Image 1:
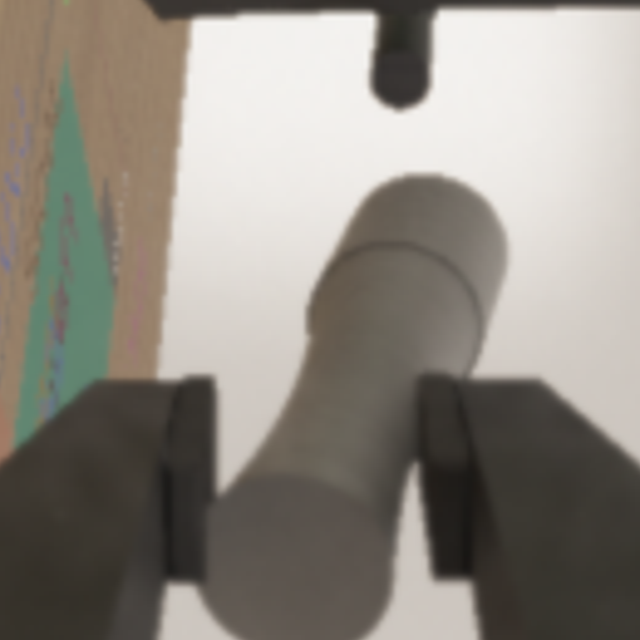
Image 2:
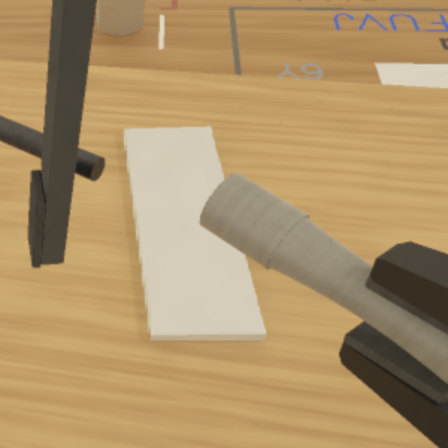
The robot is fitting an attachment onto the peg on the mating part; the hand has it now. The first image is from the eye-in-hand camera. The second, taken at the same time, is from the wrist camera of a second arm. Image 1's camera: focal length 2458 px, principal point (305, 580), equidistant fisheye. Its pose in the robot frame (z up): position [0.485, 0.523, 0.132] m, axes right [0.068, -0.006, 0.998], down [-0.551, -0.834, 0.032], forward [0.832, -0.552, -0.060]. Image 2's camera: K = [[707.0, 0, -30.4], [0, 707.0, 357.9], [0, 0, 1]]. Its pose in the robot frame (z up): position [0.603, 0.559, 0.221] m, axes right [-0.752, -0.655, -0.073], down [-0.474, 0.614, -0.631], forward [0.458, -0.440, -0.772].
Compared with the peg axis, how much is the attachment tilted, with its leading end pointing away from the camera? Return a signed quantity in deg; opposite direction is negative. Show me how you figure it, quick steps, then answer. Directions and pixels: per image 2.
If it were straight, the attachment would be seen about 74° from end-on
It's seen about 73° from end-on
Its tail end leans 74 - 73 = 1° towards the camera, so its leading end points away from the camera
Answer: 1
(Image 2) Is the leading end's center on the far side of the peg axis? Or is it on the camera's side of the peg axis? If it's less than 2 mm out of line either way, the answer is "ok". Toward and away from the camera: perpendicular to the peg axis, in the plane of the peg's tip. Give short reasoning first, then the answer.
Image 2: leading end at (218, 199), peg at (98, 169)
Image 1: leading end at (427, 249), peg at (399, 81)
Let g be the gap along the axis, d the offset away from image 2's camera, and s the offset downward in image 2
s ≈ -3.6 mm
In image 2 it looks 24.1 mm out along the axis: 0.9 g + 0.43 d + 0.01 s = 24.1
In image 1 it looks 3.0 mm across the axis (right is positive): -0.58 d - 0.81 s = 3.0
Solving: g = 26.9 mm, d = -0.1 mm
Answer: ok
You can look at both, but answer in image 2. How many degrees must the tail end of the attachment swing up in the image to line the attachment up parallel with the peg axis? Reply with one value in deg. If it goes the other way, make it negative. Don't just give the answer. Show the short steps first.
Leading end at (218, 199)
30 mm back along its center line: (355, 285)
If it were straight, that would be at (372, 261)
The difference has a component of 28.7 px down in the image
At about 5.93 px/mm, that's 28.7 / 5.93 = 4.8 mm
Its tail end leans asin(4.8 / 30) = 9° that way, so its leading end points up in the image
Answer: 9
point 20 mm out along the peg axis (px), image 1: (390, 182)
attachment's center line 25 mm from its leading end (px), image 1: (373, 376)
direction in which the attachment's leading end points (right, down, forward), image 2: [-0.67, -0.61, 0.42]
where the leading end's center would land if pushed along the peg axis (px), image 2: (105, 153)
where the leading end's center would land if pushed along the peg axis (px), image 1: (435, 108)
